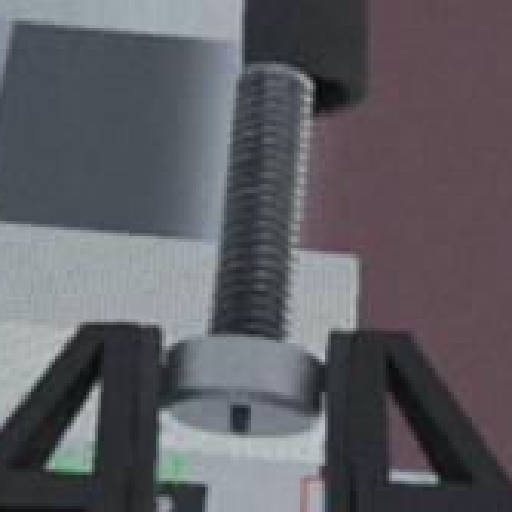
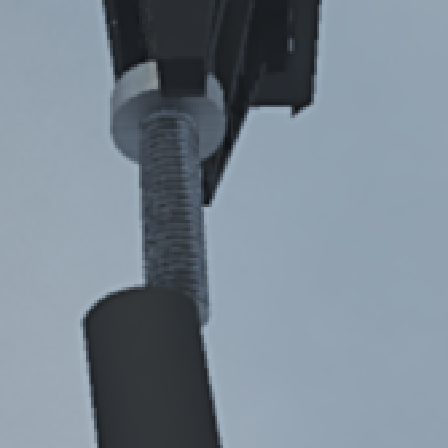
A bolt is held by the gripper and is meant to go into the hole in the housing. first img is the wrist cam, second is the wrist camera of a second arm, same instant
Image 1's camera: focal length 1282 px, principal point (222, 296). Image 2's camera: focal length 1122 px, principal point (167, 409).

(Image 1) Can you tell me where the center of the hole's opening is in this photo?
(304, 94)
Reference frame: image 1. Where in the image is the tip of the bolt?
(274, 82)
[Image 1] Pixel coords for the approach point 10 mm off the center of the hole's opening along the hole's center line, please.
(303, 214)
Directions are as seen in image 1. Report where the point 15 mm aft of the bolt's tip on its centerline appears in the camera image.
(256, 262)
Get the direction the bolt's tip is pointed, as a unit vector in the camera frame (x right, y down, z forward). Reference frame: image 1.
[0.10, -0.93, 0.35]
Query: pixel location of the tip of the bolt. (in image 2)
(177, 318)
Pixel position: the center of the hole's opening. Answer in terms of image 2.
(140, 314)
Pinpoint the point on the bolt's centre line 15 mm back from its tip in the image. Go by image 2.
(171, 189)
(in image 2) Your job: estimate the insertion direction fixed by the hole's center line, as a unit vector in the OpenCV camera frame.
[0.13, 0.89, -0.43]
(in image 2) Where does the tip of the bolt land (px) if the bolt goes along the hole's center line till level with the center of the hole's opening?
(178, 323)
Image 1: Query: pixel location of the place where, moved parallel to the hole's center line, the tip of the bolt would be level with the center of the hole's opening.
(274, 76)
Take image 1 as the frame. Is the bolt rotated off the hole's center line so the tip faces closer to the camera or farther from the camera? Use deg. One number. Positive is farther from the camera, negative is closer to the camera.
+5
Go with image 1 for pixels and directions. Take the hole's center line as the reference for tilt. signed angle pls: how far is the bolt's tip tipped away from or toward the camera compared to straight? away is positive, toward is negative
+5°
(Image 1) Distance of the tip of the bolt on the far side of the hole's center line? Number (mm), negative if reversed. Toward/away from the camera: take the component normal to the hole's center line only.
-3
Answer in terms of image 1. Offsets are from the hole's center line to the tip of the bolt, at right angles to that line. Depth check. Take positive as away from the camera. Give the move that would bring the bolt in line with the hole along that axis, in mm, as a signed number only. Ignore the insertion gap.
+3
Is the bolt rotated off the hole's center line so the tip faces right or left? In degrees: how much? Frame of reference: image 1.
4° right
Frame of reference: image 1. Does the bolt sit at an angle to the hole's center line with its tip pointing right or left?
right
